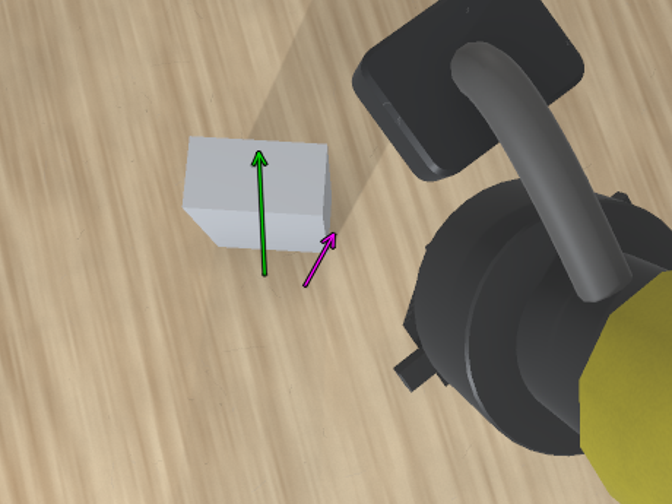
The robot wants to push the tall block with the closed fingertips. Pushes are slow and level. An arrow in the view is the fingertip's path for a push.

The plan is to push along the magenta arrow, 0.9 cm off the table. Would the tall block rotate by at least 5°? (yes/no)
yes
